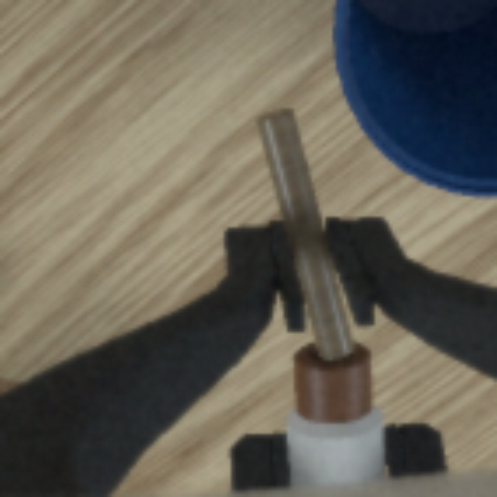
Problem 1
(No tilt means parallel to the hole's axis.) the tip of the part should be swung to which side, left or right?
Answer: left

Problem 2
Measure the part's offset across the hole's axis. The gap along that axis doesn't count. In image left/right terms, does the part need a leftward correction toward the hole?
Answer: Yes

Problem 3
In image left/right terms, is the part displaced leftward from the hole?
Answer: No

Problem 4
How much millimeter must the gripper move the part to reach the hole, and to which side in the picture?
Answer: 0.7 mm to the left

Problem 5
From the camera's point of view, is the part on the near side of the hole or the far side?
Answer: The near side.
